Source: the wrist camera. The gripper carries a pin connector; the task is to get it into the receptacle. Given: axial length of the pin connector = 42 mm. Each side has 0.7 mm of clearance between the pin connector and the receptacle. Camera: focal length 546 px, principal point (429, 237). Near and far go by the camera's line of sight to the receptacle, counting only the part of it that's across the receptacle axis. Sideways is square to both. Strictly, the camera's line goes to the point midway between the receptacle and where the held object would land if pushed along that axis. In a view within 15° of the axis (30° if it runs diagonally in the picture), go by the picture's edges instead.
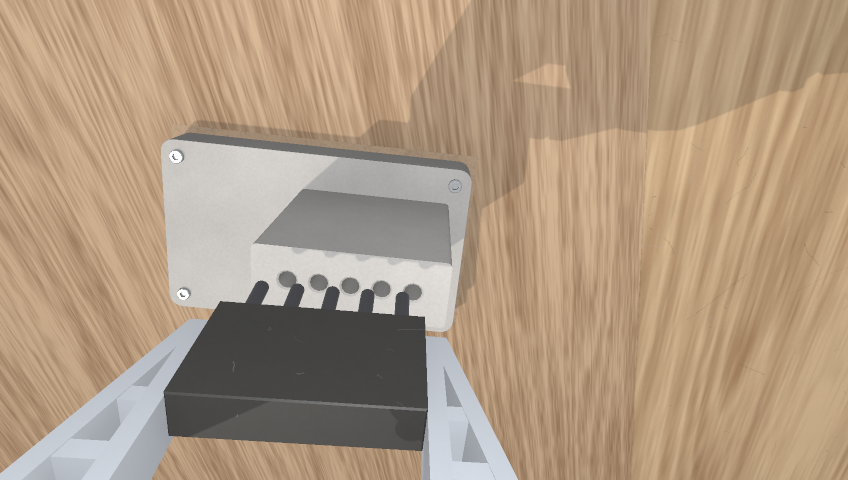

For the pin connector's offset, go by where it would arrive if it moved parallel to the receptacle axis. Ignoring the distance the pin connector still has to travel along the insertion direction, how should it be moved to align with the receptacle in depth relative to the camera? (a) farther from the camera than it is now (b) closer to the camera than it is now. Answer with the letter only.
a
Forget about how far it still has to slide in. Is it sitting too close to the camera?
Yes
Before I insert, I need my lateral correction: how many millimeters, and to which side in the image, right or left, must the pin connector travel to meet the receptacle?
3.4 mm, right
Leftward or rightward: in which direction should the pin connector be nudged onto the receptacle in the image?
Rightward
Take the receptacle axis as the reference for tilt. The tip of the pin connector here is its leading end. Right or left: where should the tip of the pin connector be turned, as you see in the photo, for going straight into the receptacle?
right
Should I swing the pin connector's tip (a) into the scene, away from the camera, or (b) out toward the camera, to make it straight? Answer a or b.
a
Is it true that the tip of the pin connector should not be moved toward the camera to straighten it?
Yes
